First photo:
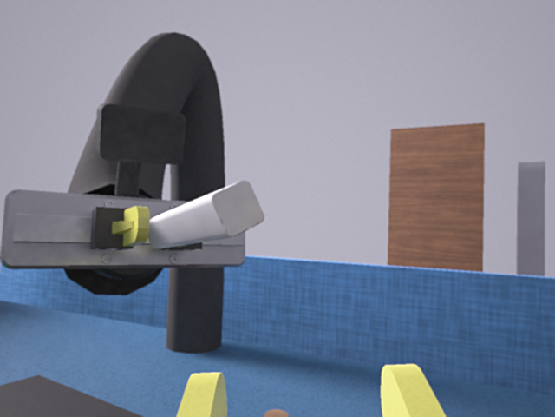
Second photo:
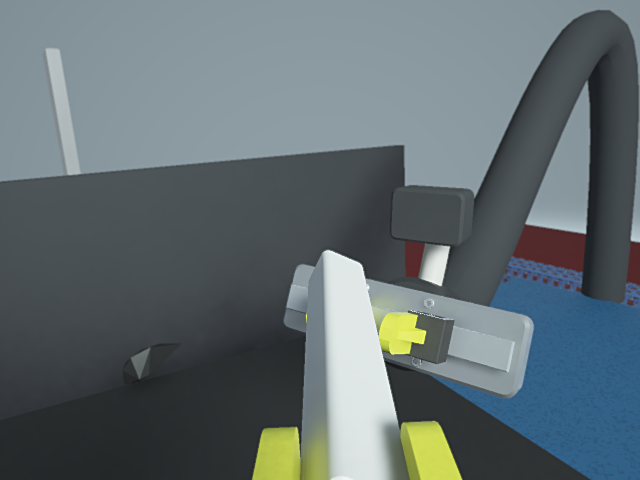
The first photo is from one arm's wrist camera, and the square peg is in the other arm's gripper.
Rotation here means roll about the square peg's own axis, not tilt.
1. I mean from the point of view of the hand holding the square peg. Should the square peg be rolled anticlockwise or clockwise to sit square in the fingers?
Anticlockwise

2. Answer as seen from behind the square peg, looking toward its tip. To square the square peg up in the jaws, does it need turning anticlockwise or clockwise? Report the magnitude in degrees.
Anticlockwise, 27°

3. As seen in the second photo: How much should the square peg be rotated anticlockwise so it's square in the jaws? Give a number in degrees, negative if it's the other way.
+27

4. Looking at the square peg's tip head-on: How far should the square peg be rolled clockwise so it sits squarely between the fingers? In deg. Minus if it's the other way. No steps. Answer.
+27
